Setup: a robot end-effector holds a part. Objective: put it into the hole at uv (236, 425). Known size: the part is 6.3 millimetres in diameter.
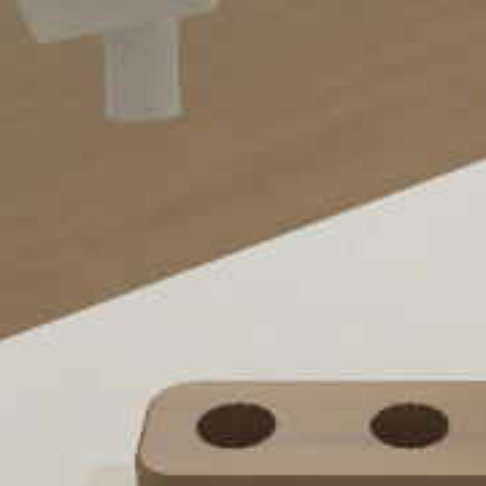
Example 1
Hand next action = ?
Tilt the part's back end 14° toward the camera, pivoting on its tip. Shift the part 6.7 mm right and 6.2 mm toward the camera. Then slide it straight in.
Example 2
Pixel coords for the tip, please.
[143, 114]
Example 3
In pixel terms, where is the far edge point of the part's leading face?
[143, 107]
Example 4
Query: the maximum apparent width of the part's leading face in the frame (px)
73 px
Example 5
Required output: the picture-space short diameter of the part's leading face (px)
13 px
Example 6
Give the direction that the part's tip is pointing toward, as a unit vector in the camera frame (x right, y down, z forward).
[0.01, 0.99, 0.14]
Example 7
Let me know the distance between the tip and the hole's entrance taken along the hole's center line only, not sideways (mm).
28.7 mm
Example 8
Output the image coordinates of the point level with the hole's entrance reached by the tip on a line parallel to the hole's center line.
[161, 393]
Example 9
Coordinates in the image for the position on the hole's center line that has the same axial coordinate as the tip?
[223, 139]
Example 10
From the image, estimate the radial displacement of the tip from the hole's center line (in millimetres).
9.2 mm
